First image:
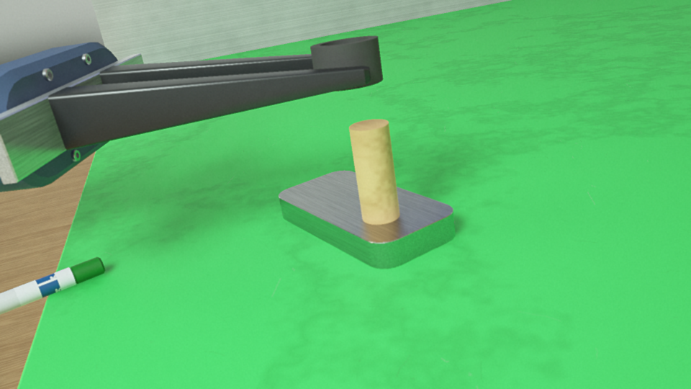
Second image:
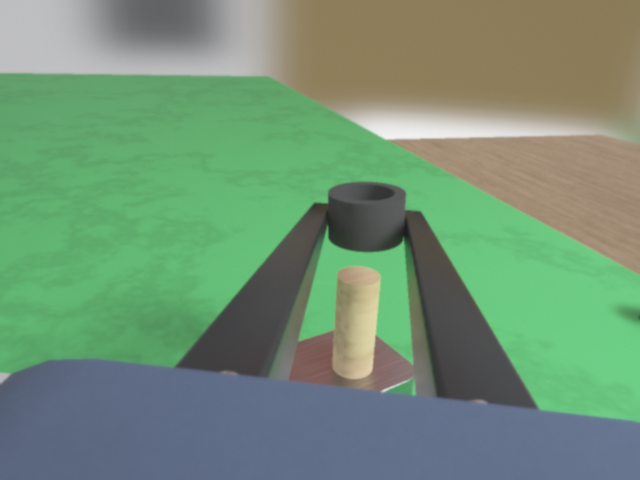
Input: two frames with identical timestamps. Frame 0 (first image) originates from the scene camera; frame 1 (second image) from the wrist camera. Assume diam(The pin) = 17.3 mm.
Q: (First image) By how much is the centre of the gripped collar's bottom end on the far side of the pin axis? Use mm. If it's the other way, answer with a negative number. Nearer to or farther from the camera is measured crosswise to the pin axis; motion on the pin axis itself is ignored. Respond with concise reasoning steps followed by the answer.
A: The first image: bottom at (349, 84), pin at (368, 124)
The second image: bottom at (365, 237), pin at (358, 275)
Let g be the gap along the axis, d the offset away from the first image's camera, and s the offset to the right in the first image
s ≈ -5.6 mm
In the first image it looks 17.8 mm out along the axis: 0.96 g + 0.26 d = 17.8
In the second image it looks 1.6 mm across the axis (right is positive): -1.0 d - 0.07 s = 1.6
Solving: g = 18.9 mm, d = -1.2 mm
So: -1.2
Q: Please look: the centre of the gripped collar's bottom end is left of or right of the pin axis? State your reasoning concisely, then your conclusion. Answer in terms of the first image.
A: Bottom at (349, 84), pin at (368, 124)
Gap along the axis ≈ 18.8 mm
Pushed straight on, it lands at (356, 127)
Its miss has a component of 12.9 px left
Scale that way ≈ 2.31 px/mm
Offset = 12.9 / 2.31 = 5.6 mm
So: Left
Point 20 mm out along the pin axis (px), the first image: (362, 79)
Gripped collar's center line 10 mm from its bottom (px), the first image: (346, 60)
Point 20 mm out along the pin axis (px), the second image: (361, 229)
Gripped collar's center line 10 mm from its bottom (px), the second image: (366, 212)
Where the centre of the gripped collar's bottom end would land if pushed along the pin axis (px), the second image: (362, 282)
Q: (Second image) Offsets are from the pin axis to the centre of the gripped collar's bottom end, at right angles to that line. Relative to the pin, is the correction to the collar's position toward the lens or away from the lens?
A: Away from the lens
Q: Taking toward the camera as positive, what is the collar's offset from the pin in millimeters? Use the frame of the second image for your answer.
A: 5.5 mm
